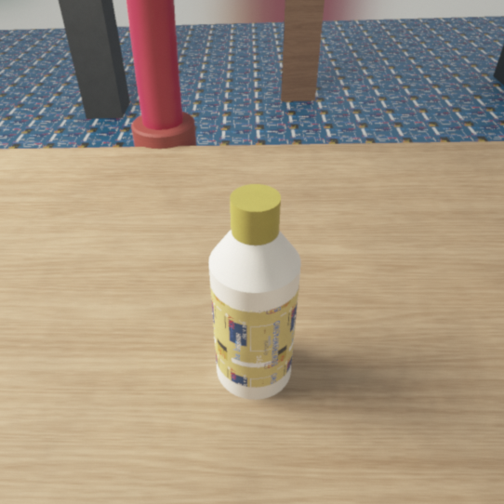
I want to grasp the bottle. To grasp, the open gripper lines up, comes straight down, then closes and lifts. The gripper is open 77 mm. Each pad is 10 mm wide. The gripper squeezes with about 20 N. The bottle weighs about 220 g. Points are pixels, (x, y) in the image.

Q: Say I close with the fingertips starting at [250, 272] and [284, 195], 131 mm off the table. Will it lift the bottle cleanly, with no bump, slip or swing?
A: Yes.
